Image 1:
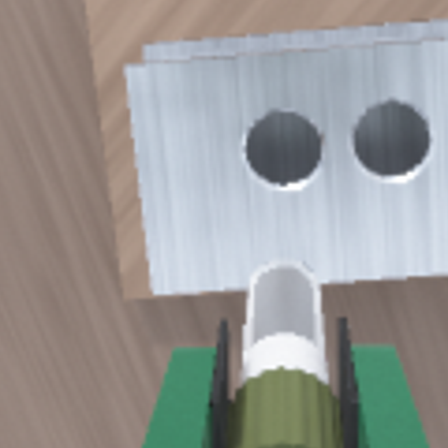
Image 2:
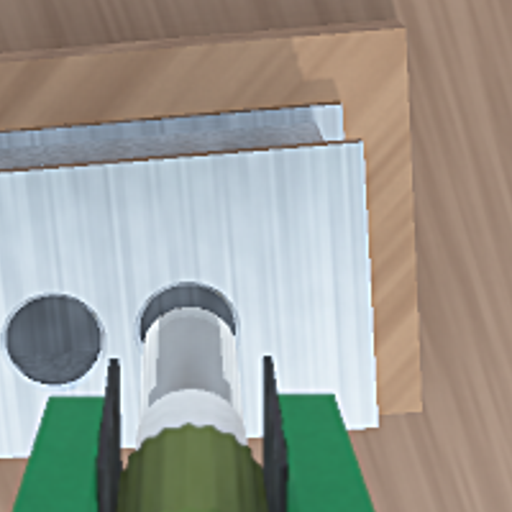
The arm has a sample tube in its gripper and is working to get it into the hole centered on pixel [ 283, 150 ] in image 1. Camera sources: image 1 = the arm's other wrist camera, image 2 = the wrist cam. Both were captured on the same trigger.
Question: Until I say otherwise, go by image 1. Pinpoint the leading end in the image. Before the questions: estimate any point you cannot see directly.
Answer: x=283, y=289

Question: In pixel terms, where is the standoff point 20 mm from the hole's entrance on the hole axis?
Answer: x=281, y=189

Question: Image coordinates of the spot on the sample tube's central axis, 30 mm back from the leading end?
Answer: x=284, y=415

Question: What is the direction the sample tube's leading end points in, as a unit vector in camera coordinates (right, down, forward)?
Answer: [0.01, -0.30, 0.95]

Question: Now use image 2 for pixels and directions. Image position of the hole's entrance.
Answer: x=187, y=331

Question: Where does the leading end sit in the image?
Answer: x=189, y=347

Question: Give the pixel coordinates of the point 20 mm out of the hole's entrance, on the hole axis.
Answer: x=191, y=405

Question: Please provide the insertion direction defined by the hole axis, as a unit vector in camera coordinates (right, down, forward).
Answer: [-0.01, -0.26, 0.96]

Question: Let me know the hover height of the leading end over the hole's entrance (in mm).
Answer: 28.9 mm

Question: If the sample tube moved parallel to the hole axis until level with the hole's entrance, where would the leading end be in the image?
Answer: x=184, y=249

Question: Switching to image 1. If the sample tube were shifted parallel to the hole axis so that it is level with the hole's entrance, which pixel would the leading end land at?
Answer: x=286, y=216

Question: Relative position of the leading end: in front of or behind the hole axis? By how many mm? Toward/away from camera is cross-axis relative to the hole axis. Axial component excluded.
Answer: Behind, 10.3 mm

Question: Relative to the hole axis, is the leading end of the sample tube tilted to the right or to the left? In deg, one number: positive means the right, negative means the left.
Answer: -1

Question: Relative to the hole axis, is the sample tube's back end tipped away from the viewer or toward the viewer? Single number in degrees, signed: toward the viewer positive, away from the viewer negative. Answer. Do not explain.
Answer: -2

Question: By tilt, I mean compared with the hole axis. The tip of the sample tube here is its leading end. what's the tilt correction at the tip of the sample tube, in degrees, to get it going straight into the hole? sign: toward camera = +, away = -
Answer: -2°

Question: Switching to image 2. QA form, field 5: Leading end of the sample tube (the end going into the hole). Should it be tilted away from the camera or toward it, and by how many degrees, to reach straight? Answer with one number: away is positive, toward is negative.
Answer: -2°

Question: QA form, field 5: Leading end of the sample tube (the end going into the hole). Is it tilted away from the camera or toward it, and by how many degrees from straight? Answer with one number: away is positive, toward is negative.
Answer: 2°
